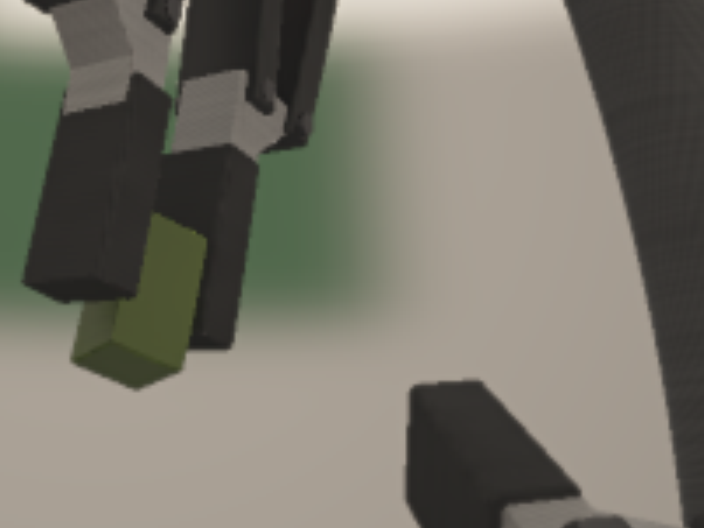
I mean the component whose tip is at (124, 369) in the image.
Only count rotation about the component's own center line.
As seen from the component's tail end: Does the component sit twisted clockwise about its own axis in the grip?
yes
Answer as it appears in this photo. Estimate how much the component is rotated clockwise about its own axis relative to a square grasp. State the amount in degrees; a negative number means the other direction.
-21
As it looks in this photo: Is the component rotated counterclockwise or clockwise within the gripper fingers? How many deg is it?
counterclockwise, 21°
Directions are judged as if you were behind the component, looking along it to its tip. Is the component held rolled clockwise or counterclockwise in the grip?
clockwise
